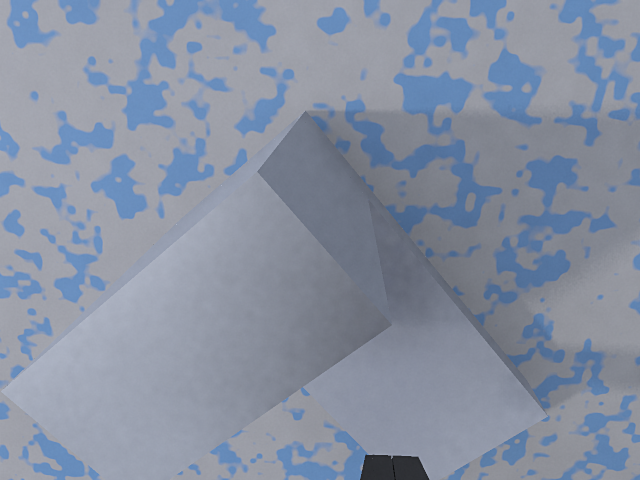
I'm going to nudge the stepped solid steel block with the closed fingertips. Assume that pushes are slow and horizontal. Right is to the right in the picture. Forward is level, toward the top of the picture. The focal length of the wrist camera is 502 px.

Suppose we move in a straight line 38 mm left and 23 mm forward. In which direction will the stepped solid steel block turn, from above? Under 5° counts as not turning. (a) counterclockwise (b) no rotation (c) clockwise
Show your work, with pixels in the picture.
The push goes from [390, 475] to [160, 356].
In the picture, it goes mostly left.
The center of mass is at [315, 299]. Projected to the push's height, it's at [309, 357].
The push's line passes below the center of mass.
Pushing left, below the center of mass, turns it clockwise.
Answer: c
